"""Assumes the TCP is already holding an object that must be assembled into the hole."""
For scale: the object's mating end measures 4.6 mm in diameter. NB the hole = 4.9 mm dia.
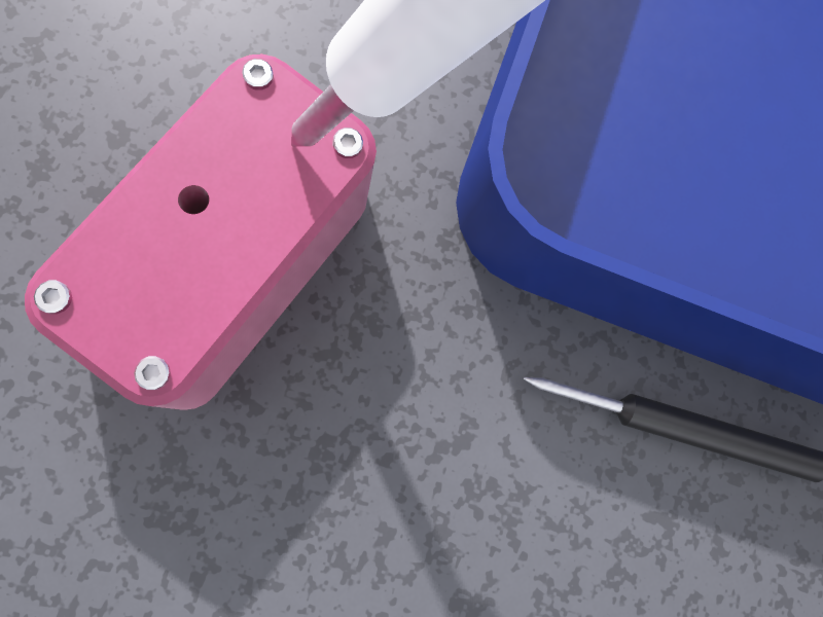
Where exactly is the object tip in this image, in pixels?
(293, 144)
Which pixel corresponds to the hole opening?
(193, 199)
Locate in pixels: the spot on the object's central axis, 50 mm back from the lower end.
(440, 4)
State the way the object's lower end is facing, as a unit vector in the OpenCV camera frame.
[-0.45, 0.06, 0.89]
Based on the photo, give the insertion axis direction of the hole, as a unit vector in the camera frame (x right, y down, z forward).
[-0.13, 0.17, 0.98]
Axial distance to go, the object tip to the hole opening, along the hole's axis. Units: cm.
0.03 cm
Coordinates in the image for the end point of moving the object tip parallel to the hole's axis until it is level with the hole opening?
(293, 145)
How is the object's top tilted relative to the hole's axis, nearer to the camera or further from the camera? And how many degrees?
nearer, 12 degrees
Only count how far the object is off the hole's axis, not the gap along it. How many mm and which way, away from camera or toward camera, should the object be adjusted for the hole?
4.8 mm toward the camera.
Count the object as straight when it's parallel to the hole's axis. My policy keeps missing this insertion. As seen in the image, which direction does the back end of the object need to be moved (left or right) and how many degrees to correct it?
Left, 16 degrees
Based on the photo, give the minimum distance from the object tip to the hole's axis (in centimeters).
1.86 cm
